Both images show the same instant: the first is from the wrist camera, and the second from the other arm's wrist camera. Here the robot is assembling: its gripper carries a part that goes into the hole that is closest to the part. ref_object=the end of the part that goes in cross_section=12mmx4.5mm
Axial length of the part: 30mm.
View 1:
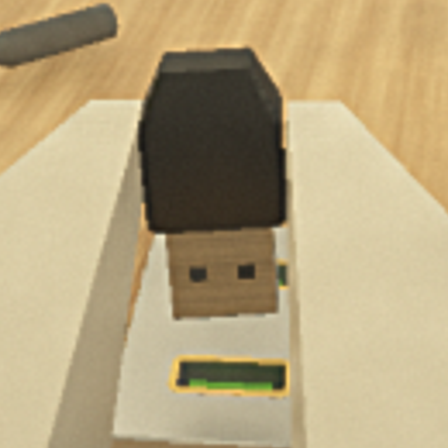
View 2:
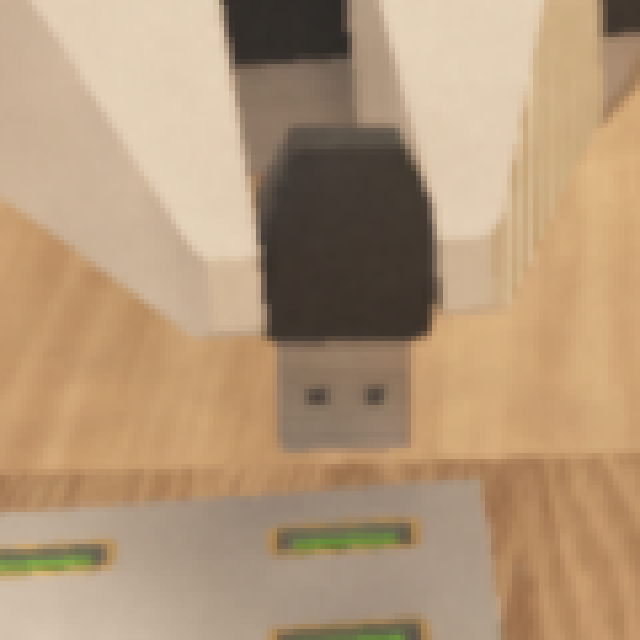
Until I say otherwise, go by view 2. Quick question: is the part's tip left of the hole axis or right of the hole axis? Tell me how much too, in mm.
right, 0.6 mm
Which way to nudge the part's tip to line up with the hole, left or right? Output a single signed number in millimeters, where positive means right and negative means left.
-0.6
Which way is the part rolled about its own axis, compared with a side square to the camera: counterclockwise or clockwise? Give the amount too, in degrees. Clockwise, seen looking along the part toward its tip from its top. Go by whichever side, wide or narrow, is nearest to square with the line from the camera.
counterclockwise, 5°
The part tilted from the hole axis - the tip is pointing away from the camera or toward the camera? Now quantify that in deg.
away, 2°
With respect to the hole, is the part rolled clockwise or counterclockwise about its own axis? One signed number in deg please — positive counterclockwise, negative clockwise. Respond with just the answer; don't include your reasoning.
4
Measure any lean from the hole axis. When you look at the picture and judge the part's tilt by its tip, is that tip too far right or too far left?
The tip is too far left.
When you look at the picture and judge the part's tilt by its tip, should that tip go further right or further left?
The tip should go further right.
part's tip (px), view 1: [226, 306]
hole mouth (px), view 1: [231, 375]
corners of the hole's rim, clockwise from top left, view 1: [180, 359], [287, 364], [284, 392], [174, 387]
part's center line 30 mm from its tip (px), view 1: [206, 62]
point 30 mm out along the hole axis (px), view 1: [232, 143]
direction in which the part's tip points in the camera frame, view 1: [0.06, 0.96, 0.27]
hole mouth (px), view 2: [344, 537]
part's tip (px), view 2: [343, 441]
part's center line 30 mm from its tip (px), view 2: [346, 139]
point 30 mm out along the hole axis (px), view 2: [321, 239]
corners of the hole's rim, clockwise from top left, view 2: [277, 530], [410, 520], [412, 543], [277, 553]
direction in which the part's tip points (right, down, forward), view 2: [-0.05, 0.91, 0.41]
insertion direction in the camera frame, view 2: [0.03, 0.92, 0.39]
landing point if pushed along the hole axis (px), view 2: [350, 534]
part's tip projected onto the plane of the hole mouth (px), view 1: [226, 378]
